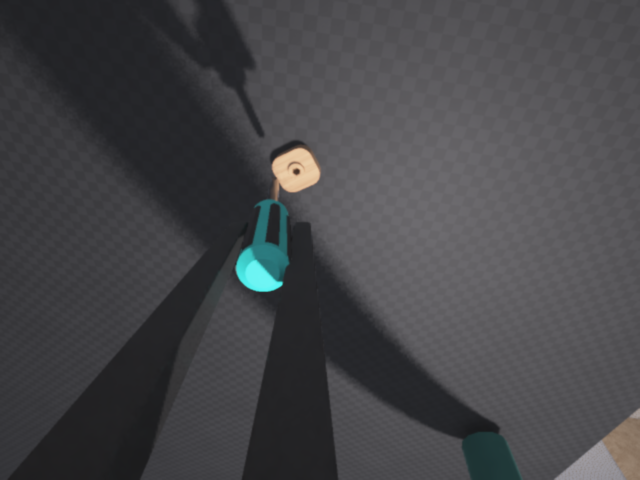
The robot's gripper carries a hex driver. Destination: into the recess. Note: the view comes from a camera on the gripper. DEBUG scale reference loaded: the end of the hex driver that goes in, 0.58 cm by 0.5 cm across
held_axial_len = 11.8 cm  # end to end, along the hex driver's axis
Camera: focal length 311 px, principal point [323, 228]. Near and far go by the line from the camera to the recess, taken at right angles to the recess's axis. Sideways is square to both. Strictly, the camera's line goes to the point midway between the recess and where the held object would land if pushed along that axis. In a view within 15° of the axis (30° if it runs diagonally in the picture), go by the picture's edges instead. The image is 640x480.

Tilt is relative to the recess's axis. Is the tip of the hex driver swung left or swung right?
It's swung left.
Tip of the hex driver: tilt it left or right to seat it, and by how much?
Right by 5°
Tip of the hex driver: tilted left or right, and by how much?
Left by 5°
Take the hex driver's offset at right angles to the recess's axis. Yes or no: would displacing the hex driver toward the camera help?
No
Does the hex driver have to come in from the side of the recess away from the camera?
No
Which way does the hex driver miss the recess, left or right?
left
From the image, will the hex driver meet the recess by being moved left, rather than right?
No
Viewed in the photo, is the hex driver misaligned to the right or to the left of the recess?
Left
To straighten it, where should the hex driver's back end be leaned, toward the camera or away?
It should be leaned away from the camera.
